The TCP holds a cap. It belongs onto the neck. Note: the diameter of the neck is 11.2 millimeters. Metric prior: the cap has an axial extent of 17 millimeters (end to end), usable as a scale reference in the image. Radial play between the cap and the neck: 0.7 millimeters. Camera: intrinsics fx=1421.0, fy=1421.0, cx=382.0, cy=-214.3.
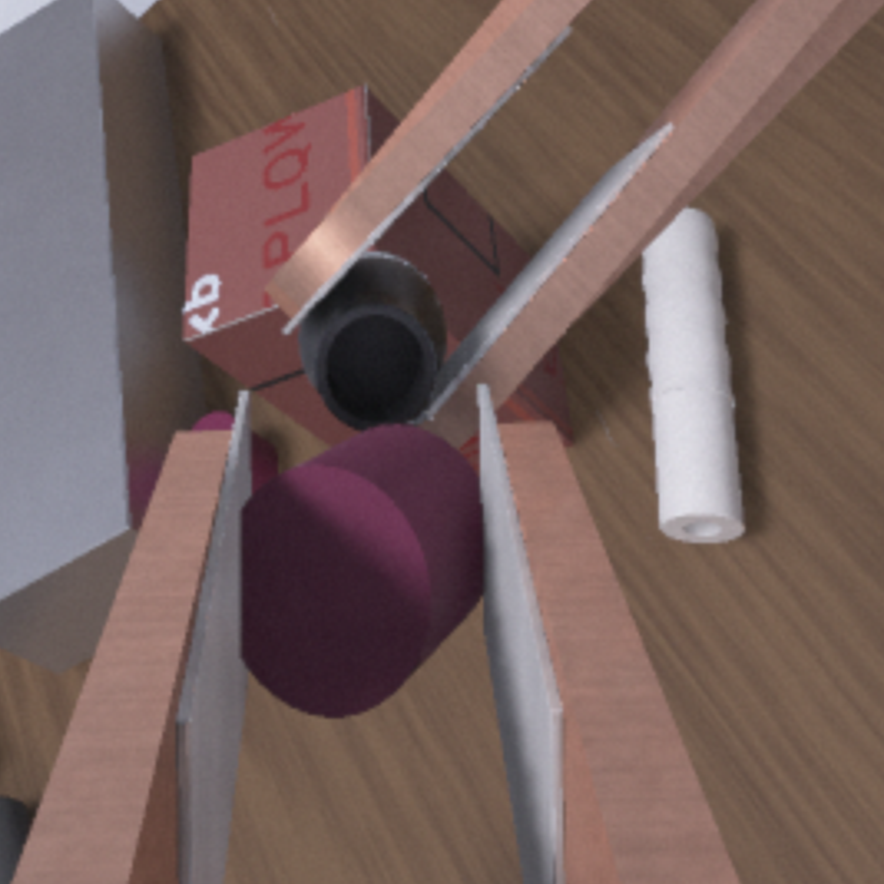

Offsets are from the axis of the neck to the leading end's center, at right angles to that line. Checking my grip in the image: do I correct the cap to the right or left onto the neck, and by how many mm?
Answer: Left, 2 mm
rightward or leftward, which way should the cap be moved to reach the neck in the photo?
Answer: leftward
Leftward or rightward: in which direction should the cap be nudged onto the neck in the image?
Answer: Leftward
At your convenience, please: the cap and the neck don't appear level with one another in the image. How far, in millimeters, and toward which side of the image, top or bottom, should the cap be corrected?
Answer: Toward the top, 10 mm
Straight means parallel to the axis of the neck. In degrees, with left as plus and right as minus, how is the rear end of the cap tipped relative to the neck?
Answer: +21°
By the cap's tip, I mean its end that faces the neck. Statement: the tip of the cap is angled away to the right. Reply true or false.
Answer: true
